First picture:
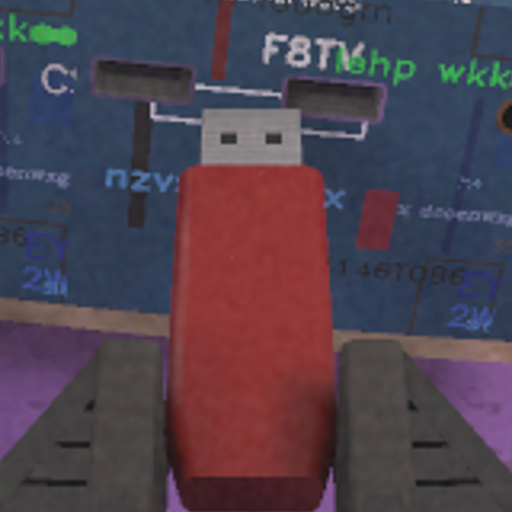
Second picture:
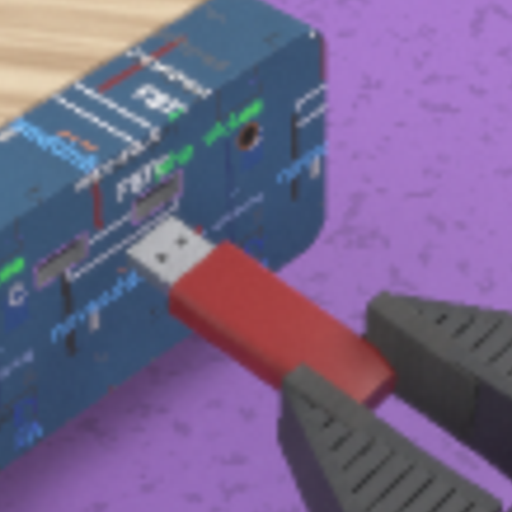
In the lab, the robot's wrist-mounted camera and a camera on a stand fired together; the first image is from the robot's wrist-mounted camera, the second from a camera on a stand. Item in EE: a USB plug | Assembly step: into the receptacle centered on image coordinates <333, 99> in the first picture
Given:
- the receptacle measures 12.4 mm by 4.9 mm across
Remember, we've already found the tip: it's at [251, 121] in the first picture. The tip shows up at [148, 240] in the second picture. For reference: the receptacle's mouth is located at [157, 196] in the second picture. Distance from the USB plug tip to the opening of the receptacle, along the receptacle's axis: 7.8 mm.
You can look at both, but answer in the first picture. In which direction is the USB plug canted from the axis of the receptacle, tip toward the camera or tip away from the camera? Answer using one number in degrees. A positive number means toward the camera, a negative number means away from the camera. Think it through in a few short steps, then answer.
Tip at [251, 121]
50 mm back along its center line: [251, 465]
If it were straight, that would be at [243, 408]
The difference has a component of 63.2 px away from the camera
At about 7.32 px/mm, that's 63.2 / 7.32 = 8.6 mm
Its back end leans asin(8.6 / 50) = 10° that way, so its tip points toward the camera
Answer: +10
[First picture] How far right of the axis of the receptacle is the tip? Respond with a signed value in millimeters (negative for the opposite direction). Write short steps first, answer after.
Tip at [251, 121], receptacle at [333, 99]
Gap along the axis ≈ 7.8 mm
Pushed straight in, it lands at [251, 89]
Its miss has a component of 81.4 px left
Scale that way ≈ 7.74 px/mm
Offset = 81.4 / 7.74 = 10.5 mm
Answer: -10.5
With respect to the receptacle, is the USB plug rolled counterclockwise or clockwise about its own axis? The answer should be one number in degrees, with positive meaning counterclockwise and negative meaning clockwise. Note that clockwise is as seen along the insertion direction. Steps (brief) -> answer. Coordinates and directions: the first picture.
Across its tip, its midline runs from [202, 121] to [299, 121]
Matched to the receptacle, that would run from [202, 117] to [299, 124]
So it's rolled about 6° counterclockwise
Answer: +6
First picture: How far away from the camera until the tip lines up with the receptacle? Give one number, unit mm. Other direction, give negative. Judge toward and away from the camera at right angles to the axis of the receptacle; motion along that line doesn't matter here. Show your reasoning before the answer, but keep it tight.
The first picture: tip at [251, 121], receptacle at [333, 99]
The second picture: tip at [148, 240], receptacle at [157, 196]
Let g be the gap along the axis, d the offset away from the first picture's camera, and s the offset to the right in the first picture
s ≈ -10.5 mm
In the first picture it looks 1.8 mm out along the axis: 0.51 g + 0.86 d + 0.05 s = 1.8
In the second picture it looks 2.5 mm out along the axis: 0.83 g + 0.47 d + 0.3 s = 2.5
Solving: g = 7.9 mm, d = -2.0 mm
Answer: +2.0
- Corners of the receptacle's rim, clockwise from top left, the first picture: [288, 78], [383, 87], [377, 119], [283, 110]
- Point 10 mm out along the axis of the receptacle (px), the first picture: [337, 140]
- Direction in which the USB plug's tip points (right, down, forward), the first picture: [0.00, -0.63, 0.78]
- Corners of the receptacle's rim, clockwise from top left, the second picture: [133, 201], [180, 170], [181, 191], [134, 222]
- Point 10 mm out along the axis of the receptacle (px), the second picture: [197, 219]
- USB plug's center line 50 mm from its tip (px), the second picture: [357, 391]
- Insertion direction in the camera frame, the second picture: [-0.80, -0.46, 0.39]
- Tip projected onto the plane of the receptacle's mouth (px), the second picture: [117, 222]
